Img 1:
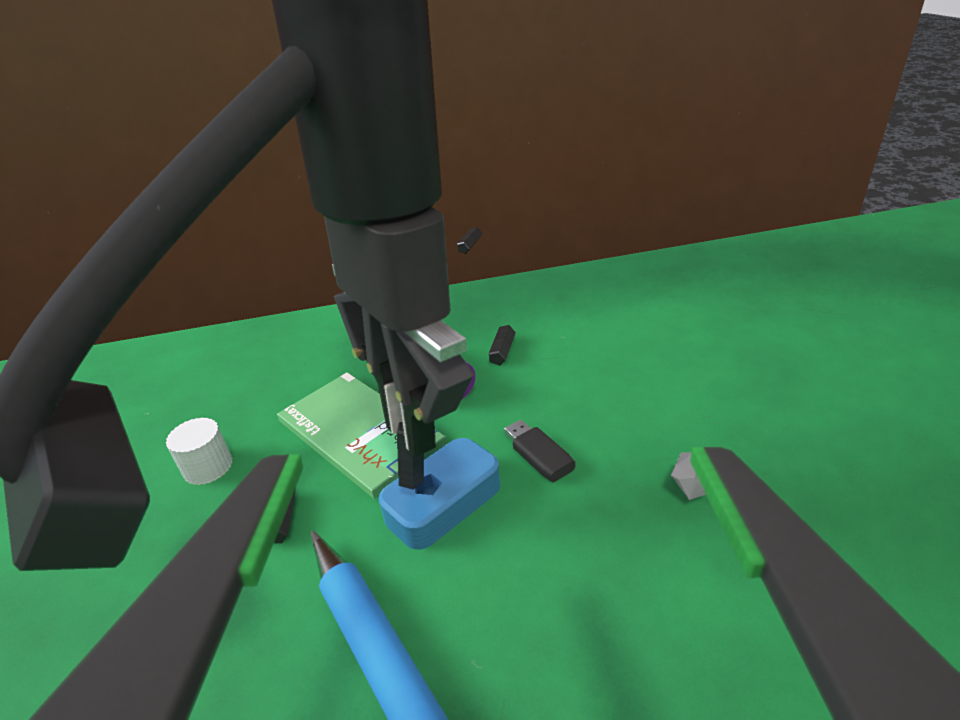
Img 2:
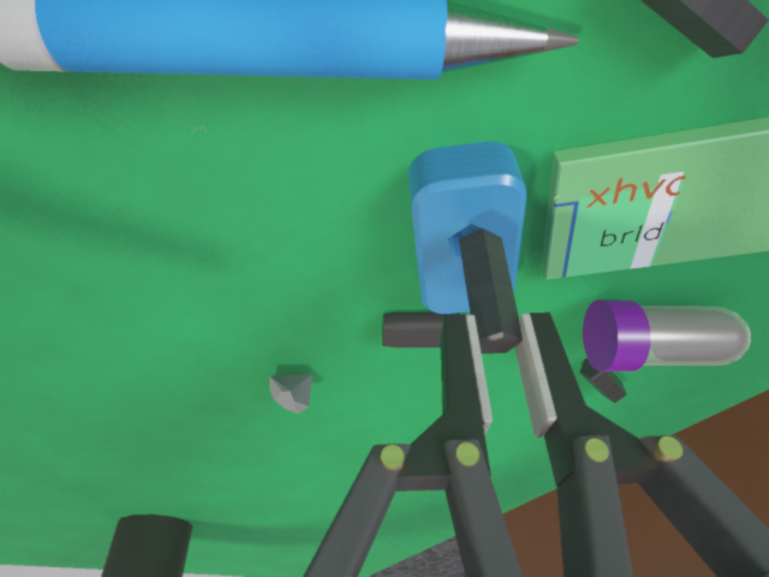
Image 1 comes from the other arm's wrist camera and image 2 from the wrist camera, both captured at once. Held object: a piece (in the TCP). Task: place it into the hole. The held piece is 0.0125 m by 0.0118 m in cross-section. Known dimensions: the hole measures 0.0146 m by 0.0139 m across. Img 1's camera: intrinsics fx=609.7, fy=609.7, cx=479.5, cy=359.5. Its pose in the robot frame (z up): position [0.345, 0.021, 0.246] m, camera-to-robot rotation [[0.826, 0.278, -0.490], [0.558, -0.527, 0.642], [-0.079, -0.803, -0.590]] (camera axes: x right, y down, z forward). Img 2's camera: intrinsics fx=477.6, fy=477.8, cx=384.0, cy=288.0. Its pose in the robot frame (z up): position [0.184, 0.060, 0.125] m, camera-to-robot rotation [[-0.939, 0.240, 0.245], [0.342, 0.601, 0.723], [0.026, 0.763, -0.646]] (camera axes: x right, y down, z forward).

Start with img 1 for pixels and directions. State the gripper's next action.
Swing the piece's tail end 8° left and 5° to the near side, pivoting on its tip. Twist it 8° counterclockwise, as seen from its tail end. Move the piece 7.7 mm right and 3.3 mm to the far side. Then guide it straight in.
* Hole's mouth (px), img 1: (427, 484)
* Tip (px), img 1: (410, 482)
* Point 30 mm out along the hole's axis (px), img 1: (419, 441)
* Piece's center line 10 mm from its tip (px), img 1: (410, 466)
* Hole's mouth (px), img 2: (470, 241)
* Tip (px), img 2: (478, 240)
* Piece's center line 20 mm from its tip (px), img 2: (489, 300)
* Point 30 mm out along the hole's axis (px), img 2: (486, 318)
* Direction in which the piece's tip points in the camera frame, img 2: [-0.04, -0.85, 0.52]
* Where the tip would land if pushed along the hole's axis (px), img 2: (474, 221)
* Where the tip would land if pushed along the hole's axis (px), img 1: (412, 493)
